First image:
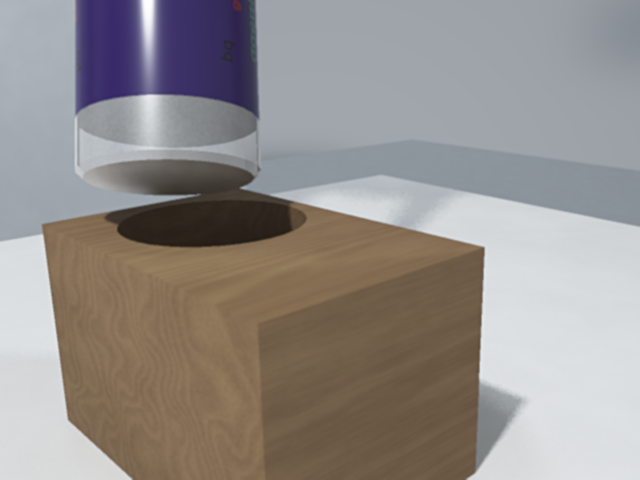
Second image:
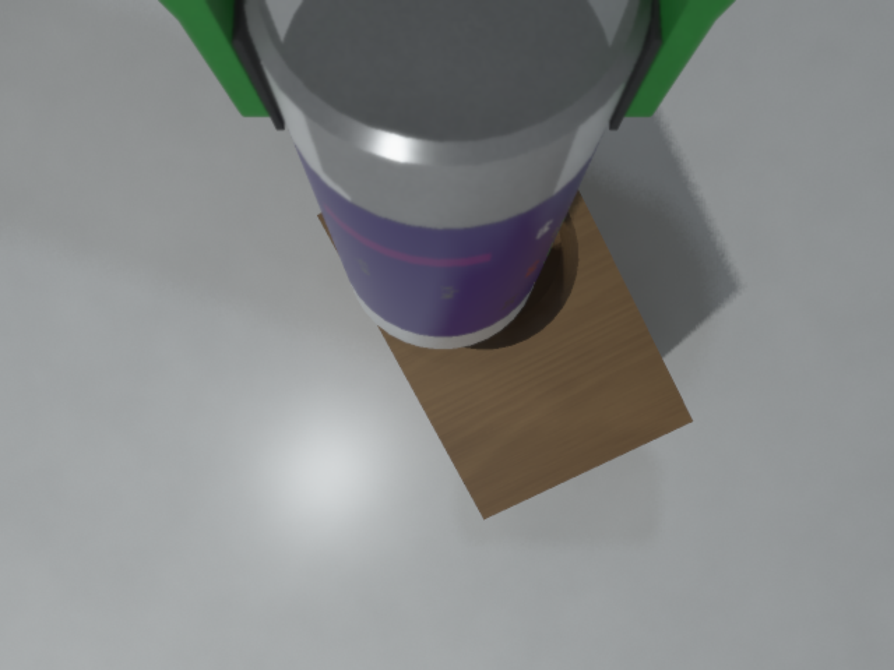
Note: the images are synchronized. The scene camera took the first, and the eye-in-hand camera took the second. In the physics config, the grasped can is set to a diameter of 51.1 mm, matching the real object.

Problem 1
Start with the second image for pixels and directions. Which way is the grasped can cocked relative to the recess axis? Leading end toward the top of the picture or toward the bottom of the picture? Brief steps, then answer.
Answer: Leading end at [442, 258]
50 mm back along its center line: [444, 175]
If it were straight, that would be at [424, 273]
The difference has a component of 97.9 px toward the top of the picture
At about 5.03 px/mm, that's 97.9 / 5.03 = 19.5 mm
Its rear end leans asin(19.5 / 50) = 23° that way, so its leading end points toward the bottom of the picture
So: Down

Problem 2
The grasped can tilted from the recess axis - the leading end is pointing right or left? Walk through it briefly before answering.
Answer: Leading end at [442, 258]
50 mm back along its center line: [444, 175]
If it were straight, that would be at [424, 273]
The difference has a component of 18.0 px right
At about 4.96 px/mm, that's 18.0 / 4.96 = 3.6 mm
Its rear end leans asin(3.6 / 50) = 4° that way, so its leading end points left
So: Left

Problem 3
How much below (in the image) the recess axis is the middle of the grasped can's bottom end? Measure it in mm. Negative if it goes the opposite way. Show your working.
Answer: Leading end at [442, 258], recess at [484, 257]
Gap along the axis ≈ 12.8 mm
Pushed straight in, it lands at [445, 256]
Its miss has a component of 1.5 px toward the top of the picture
Scale that way ≈ 3.47 px/mm
Offset = 1.5 / 3.47 = 0.4 mm
So: -0.4
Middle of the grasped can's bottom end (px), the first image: [170, 179]
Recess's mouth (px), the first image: [213, 220]
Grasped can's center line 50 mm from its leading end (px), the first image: [168, 11]
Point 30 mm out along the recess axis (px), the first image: [206, 116]
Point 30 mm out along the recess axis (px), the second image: [482, 264]
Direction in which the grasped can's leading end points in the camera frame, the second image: [-0.01, 0.23, 0.97]
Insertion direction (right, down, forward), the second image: [0.06, -0.17, 0.98]
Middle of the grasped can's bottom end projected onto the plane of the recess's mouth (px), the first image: [173, 223]

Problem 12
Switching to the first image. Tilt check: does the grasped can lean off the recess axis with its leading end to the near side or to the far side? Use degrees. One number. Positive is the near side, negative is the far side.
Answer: 23

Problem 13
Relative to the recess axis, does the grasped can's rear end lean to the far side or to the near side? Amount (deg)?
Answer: Far side, 23 degrees
